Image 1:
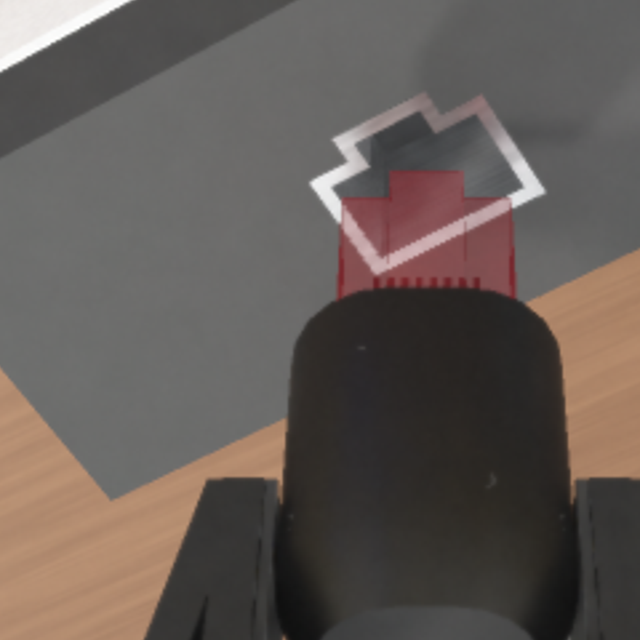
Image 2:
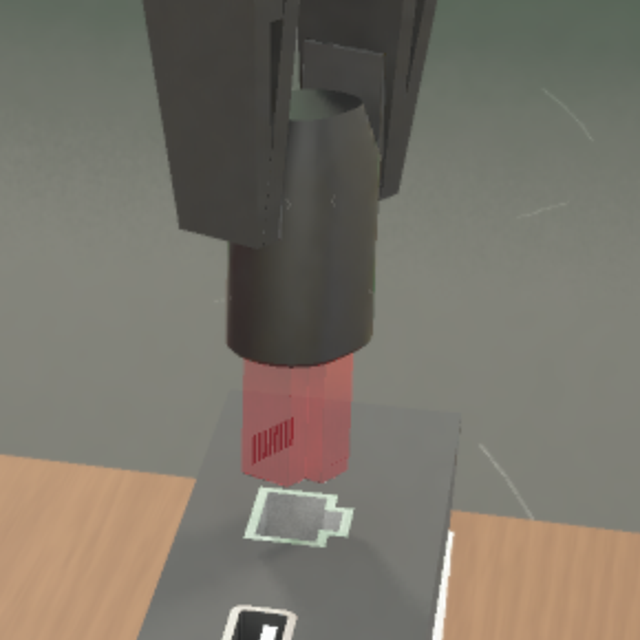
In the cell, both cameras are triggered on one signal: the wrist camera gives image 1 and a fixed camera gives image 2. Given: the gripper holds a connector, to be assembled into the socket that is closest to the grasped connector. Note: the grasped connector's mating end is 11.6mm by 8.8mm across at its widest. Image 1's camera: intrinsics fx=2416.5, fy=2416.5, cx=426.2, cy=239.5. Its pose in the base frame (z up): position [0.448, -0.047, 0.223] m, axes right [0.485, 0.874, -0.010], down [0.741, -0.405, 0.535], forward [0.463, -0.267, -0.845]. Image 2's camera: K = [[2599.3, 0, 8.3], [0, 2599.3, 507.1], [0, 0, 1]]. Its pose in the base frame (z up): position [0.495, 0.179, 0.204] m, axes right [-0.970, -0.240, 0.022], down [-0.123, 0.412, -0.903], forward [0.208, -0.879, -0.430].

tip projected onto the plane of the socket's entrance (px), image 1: (427, 186)
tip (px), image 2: (295, 465)
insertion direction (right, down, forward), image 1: [0.01, -0.53, 0.84]
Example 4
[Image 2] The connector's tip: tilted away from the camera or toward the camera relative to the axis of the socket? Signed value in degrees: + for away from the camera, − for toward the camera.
-1
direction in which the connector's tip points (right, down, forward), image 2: [0.02, 0.91, 0.41]
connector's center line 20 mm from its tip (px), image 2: (300, 300)
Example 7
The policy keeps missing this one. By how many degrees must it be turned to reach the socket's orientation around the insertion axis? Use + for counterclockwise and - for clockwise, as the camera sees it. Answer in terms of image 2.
31°
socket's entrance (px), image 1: (427, 186)
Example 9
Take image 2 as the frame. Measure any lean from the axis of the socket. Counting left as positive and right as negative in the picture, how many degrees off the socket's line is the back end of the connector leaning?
2°
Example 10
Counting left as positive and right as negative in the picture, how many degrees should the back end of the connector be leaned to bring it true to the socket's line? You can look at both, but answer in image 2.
-2°
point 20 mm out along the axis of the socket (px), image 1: (424, 346)
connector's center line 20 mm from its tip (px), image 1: (426, 417)
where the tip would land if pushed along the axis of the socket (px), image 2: (291, 516)
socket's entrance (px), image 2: (291, 516)
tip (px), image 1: (426, 234)
